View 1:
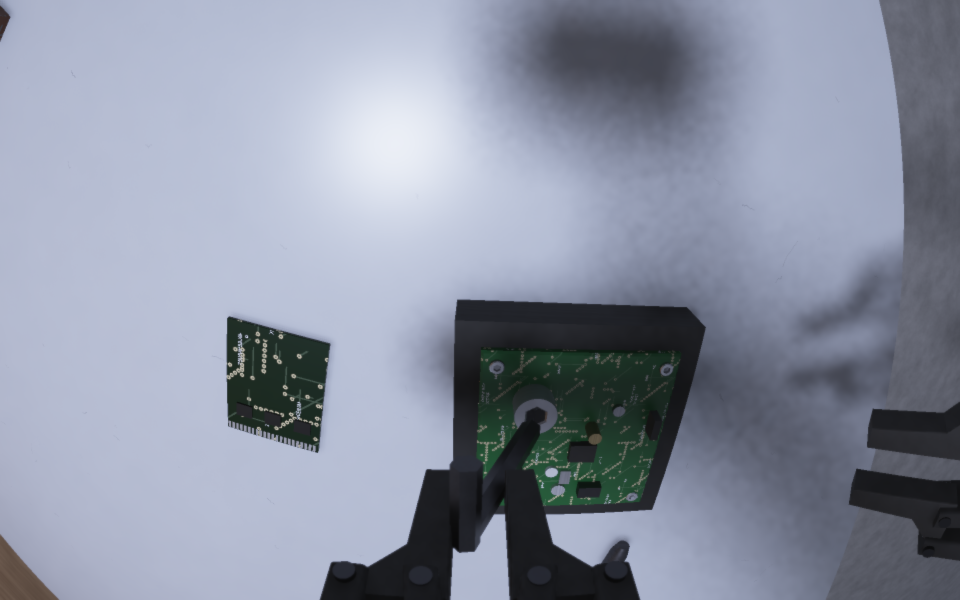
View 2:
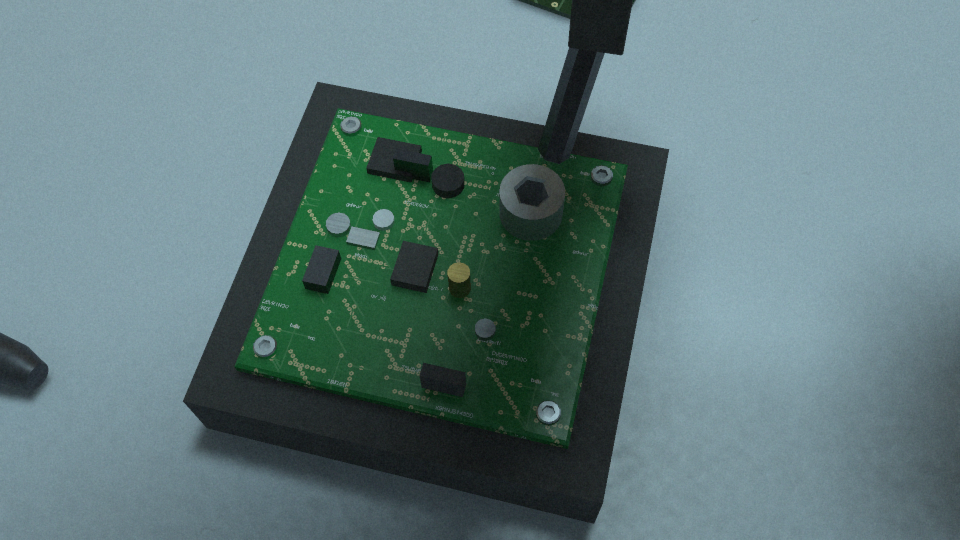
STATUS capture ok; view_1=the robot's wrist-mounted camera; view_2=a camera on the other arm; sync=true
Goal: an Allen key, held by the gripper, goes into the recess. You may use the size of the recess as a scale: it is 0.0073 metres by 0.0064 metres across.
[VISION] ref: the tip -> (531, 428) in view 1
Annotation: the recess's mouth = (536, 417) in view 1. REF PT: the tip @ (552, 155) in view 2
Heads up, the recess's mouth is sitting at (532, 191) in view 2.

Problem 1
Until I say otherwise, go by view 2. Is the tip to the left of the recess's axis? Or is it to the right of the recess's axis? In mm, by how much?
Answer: Right, 4 mm
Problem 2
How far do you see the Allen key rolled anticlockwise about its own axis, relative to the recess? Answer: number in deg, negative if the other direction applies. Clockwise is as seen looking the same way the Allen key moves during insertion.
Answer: 2
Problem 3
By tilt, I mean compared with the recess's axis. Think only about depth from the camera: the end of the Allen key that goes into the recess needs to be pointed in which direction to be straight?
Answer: Away from the camera
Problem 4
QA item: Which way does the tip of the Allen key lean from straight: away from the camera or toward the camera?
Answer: The tip leans 20° toward the camera.
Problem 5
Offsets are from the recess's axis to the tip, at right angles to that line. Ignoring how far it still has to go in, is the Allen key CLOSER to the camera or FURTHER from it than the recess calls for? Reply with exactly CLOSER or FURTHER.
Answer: FURTHER
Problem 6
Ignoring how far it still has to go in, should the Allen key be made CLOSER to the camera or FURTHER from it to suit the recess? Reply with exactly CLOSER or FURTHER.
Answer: CLOSER
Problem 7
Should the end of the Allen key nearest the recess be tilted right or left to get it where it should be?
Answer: right
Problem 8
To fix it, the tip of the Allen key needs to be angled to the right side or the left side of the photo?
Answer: It needs to be angled to the right side.
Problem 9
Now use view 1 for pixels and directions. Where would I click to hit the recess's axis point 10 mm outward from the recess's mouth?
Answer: (539, 435)
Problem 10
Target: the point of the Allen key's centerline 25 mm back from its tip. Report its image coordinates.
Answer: (506, 469)
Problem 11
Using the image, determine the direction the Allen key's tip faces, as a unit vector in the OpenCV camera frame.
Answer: [0.36, -0.21, 0.91]
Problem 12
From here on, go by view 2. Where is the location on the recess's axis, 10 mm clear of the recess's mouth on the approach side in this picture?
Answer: (534, 166)
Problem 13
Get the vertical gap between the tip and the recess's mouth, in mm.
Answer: 11 mm
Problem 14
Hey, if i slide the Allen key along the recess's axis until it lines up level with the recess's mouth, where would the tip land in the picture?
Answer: (550, 183)
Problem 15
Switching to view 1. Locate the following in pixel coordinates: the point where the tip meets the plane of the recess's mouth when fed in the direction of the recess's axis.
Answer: (528, 408)
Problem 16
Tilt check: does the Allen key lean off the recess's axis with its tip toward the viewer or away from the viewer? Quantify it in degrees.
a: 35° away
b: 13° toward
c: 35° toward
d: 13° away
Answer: d
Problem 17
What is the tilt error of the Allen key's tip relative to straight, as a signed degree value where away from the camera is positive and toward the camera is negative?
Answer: +13°
